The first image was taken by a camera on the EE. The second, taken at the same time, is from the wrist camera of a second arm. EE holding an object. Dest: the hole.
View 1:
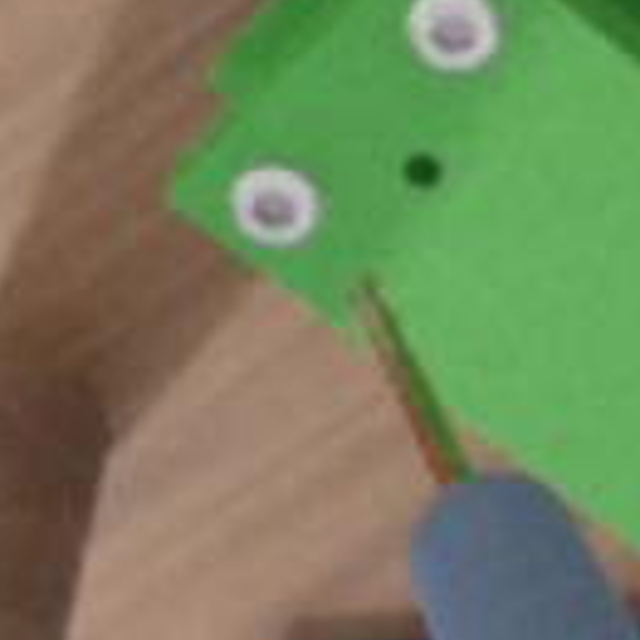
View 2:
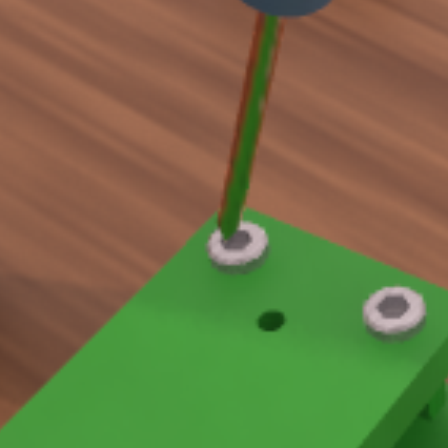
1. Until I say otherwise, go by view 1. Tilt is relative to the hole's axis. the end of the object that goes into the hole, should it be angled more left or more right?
right

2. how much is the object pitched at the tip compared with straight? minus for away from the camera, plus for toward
-19°

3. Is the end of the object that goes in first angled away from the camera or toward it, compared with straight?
away

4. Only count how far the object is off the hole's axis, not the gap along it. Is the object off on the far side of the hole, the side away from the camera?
Yes

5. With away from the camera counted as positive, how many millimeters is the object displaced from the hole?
3.2 mm
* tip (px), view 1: (356, 273)
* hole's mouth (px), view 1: (422, 171)
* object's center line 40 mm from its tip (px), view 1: (489, 544)
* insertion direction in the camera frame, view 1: [0.05, -0.45, 0.89]
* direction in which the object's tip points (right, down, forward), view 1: [-0.27, -0.21, 0.94]
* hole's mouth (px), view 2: (271, 321)
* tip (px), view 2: (225, 239)
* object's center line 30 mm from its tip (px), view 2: (263, 54)
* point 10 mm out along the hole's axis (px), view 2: (252, 247)
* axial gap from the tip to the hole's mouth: 8.3 mm
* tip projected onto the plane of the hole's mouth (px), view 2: (241, 300)
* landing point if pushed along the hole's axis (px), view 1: (374, 202)
